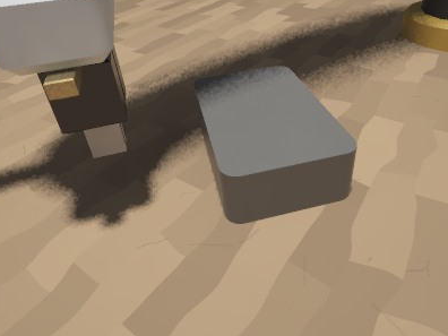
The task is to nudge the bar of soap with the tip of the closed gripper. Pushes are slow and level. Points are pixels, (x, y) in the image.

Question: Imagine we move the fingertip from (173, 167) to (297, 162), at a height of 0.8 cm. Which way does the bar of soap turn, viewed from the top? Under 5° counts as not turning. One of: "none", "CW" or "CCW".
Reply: CCW
